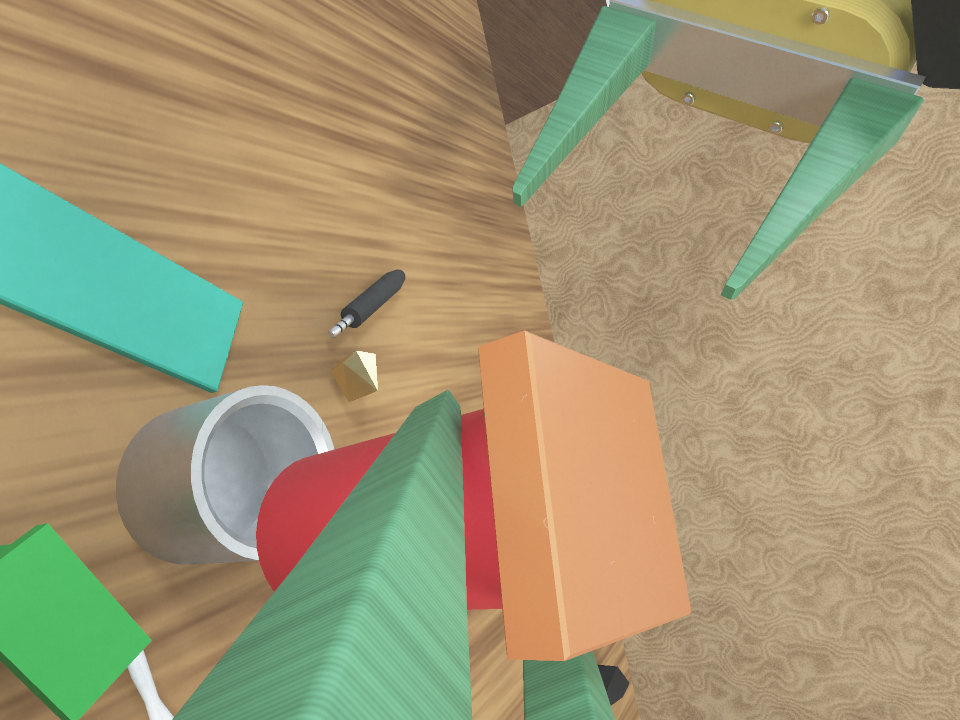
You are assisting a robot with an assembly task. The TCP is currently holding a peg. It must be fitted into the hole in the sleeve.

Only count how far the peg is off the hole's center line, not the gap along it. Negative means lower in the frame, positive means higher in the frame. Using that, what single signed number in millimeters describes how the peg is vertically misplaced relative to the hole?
-15.3 mm

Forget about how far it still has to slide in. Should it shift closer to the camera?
No

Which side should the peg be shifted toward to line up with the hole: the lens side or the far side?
the far side

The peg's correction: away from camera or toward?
Away from the camera.

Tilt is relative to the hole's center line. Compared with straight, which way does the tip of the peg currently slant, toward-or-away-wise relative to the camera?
Away from the camera

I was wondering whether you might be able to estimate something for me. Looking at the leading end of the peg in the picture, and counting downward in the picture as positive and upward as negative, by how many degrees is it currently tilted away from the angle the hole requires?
+3°

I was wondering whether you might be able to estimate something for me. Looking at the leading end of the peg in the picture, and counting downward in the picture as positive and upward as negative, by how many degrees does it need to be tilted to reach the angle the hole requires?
-3°
